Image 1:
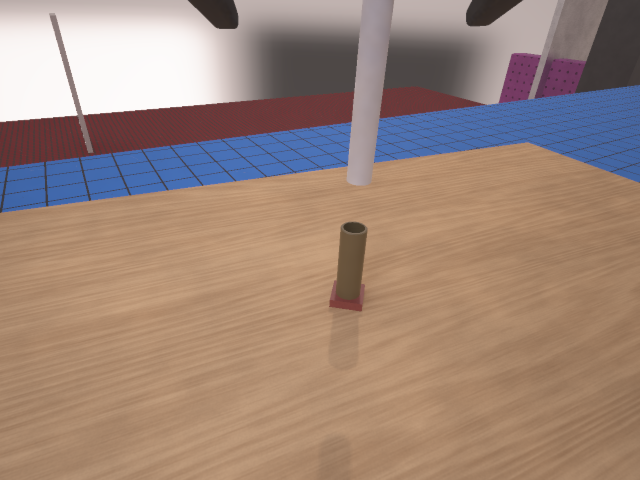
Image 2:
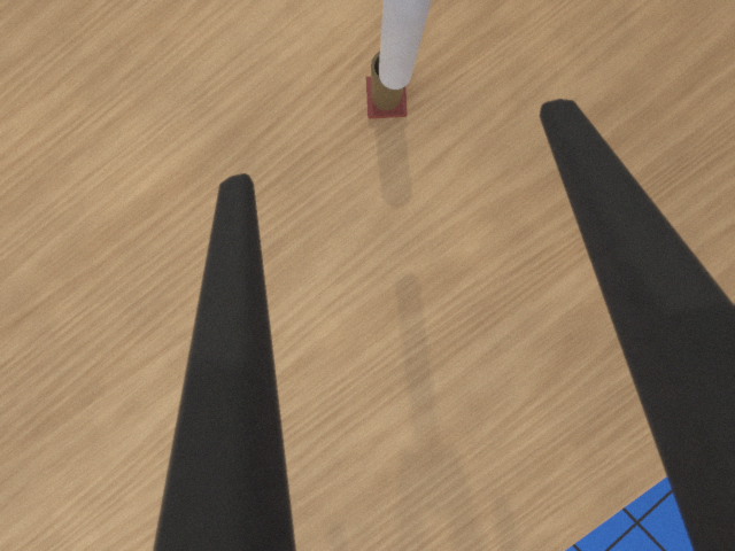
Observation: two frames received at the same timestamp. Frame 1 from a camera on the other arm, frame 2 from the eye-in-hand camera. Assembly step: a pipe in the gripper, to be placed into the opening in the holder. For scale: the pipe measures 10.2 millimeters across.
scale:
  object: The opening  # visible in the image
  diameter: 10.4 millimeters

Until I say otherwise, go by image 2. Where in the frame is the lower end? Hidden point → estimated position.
(395, 72)
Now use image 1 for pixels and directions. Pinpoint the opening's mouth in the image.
(354, 227)
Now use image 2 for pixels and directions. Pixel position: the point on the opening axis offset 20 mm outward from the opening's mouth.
(390, 46)
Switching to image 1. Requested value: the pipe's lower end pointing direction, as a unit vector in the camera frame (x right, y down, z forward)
[-0.05, 0.85, 0.53]
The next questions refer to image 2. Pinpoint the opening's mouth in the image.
(389, 66)
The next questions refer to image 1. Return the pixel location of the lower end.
(358, 180)
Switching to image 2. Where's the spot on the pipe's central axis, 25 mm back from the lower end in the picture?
(400, 43)
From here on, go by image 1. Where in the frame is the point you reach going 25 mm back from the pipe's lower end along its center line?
(365, 119)
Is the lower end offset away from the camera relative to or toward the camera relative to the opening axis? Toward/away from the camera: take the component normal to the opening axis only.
Toward
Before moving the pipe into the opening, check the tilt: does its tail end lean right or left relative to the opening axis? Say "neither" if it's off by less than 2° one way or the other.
neither
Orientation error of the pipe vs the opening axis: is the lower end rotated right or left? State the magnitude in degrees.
1° left
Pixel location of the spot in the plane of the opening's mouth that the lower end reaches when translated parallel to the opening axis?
(353, 239)
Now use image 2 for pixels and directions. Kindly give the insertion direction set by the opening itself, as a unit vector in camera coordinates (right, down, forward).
[0.01, -0.05, 1.00]
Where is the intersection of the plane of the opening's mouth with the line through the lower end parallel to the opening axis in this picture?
(392, 97)
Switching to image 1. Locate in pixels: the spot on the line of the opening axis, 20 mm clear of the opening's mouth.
(357, 188)
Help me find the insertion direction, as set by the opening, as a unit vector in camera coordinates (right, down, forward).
[-0.04, 0.85, 0.52]
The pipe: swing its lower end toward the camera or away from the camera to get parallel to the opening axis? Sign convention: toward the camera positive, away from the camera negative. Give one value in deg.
0
